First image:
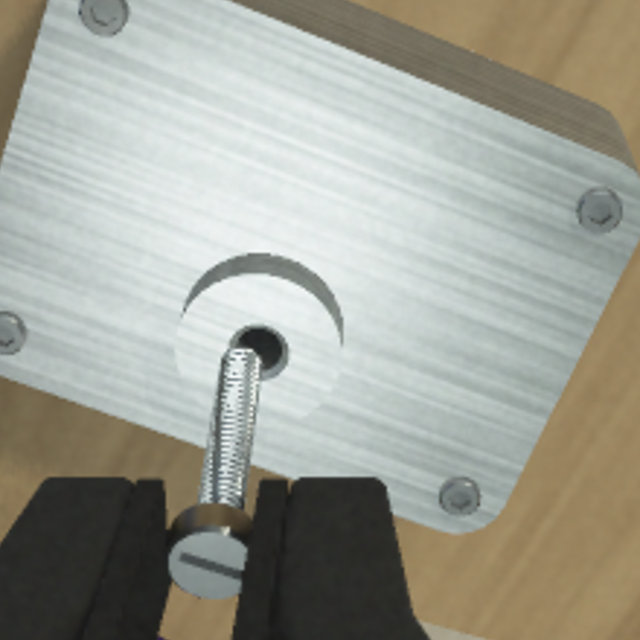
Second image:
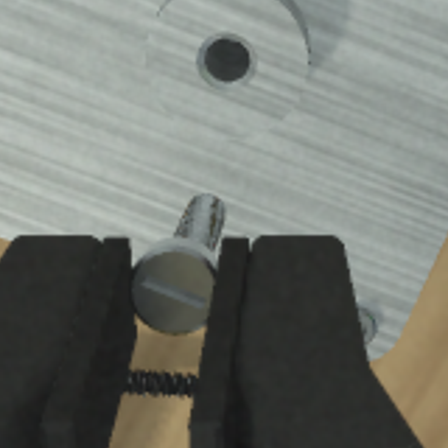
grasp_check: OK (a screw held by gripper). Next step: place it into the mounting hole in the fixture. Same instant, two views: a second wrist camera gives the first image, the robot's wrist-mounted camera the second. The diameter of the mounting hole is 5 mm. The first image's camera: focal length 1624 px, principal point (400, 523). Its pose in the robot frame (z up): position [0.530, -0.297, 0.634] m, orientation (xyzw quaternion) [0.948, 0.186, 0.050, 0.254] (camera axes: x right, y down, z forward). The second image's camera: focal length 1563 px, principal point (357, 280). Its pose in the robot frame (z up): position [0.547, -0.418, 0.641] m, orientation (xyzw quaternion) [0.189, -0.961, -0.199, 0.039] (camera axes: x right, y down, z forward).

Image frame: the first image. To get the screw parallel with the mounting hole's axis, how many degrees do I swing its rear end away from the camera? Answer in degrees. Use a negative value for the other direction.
-8

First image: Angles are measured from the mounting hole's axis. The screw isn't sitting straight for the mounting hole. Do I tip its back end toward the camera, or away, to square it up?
Toward

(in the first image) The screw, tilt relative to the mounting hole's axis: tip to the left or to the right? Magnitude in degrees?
2° left

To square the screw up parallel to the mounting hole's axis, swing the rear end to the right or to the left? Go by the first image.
left

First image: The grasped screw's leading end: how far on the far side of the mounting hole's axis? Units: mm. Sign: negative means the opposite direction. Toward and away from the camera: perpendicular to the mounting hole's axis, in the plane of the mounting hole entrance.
-8.9

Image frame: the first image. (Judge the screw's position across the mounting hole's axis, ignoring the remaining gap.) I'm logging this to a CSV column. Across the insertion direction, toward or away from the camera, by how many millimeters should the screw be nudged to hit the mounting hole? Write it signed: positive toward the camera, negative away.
-8.9
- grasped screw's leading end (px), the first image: (241, 363)
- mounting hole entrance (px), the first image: (258, 352)
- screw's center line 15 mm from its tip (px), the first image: (227, 458)
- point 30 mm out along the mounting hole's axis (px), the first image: (233, 487)
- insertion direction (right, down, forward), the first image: [0.00, -0.50, 0.87]
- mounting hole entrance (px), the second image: (226, 62)
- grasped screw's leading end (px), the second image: (206, 212)
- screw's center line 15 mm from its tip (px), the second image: (191, 248)
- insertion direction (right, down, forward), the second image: [0.00, -0.40, 0.92]
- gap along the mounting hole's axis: 22.6 mm
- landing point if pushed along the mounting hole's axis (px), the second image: (224, 140)
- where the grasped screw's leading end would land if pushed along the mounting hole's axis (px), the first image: (259, 273)

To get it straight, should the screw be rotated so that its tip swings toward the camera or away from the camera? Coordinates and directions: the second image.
Toward the camera
